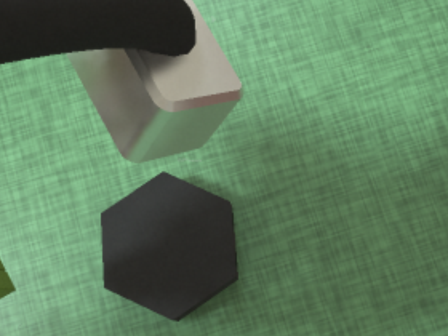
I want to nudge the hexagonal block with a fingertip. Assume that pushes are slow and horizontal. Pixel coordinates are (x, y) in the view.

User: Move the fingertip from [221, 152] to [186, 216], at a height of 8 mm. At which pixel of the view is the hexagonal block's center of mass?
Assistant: [170, 246]

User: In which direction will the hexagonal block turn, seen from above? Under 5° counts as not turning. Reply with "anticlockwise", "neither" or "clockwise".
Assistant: neither
